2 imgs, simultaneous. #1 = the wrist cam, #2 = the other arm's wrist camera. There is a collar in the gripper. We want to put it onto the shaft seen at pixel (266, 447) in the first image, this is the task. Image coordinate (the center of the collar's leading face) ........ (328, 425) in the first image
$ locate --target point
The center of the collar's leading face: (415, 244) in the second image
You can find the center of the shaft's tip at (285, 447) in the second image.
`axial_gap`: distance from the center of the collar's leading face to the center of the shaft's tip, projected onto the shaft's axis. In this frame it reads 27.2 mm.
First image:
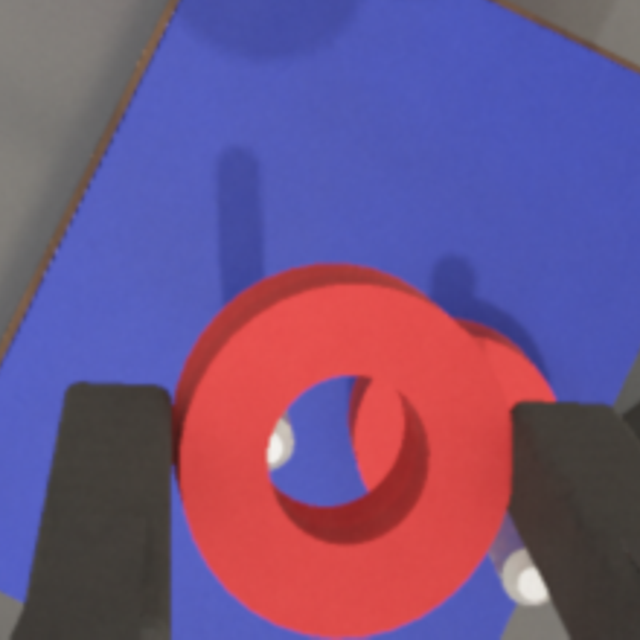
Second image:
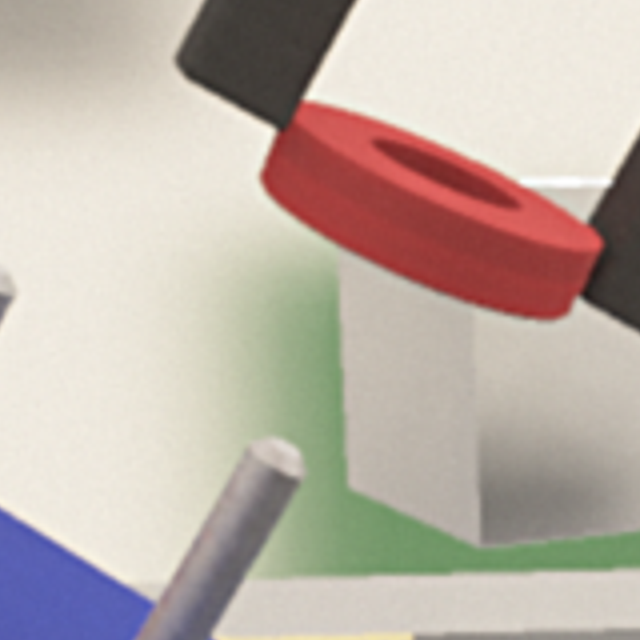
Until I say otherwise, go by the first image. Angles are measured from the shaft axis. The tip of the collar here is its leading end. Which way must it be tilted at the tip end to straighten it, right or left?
right
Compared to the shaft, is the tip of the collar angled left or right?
Left.
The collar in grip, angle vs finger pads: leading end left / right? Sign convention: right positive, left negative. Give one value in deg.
-8
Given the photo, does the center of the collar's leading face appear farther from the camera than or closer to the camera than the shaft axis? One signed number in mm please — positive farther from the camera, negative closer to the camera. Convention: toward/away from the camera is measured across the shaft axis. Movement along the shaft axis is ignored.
-13.7
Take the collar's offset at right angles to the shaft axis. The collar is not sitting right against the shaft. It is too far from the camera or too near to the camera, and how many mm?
Too near to the camera, by 13.7 mm.
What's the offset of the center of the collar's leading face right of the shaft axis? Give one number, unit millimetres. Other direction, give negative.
7.0
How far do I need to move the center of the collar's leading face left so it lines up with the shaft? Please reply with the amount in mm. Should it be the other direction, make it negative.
7.0
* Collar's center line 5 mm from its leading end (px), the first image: (342, 448)
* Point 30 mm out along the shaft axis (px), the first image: (292, 599)
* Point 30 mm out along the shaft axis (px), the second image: (431, 197)
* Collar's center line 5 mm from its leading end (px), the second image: (437, 195)
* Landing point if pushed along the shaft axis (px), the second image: (273, 488)
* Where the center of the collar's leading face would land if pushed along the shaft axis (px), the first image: (298, 322)
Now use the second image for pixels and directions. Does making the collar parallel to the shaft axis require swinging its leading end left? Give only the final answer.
Yes
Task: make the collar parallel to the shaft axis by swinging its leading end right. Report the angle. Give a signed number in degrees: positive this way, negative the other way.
-7
